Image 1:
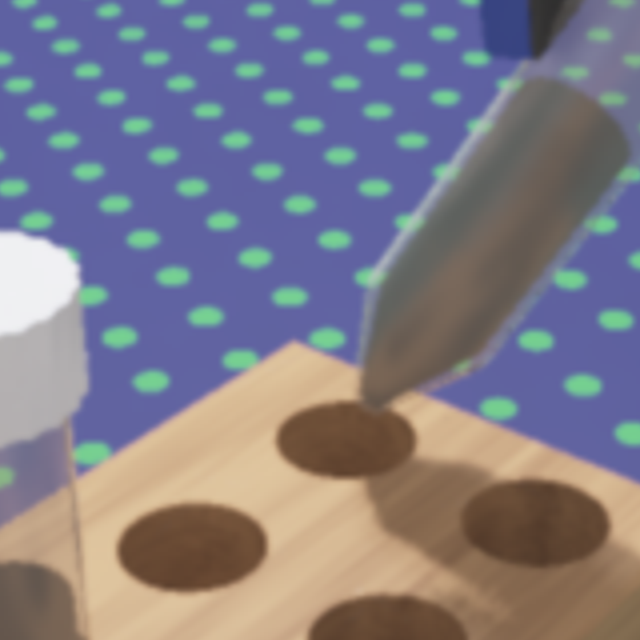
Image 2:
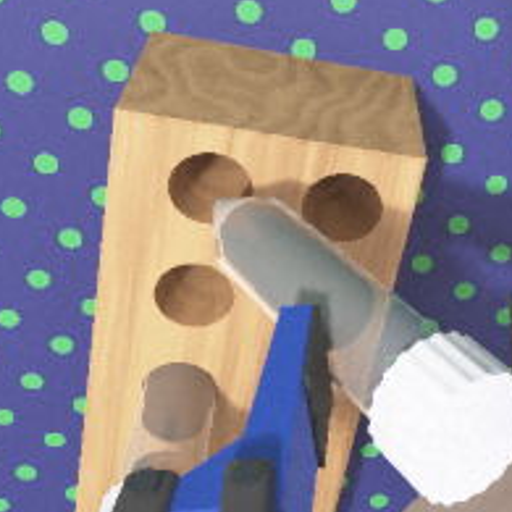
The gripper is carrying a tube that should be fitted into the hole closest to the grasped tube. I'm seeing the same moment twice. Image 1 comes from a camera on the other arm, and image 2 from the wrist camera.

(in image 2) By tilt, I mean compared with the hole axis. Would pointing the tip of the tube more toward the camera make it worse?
No
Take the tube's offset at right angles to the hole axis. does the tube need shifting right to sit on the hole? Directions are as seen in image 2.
no
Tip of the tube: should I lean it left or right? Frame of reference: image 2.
Right.
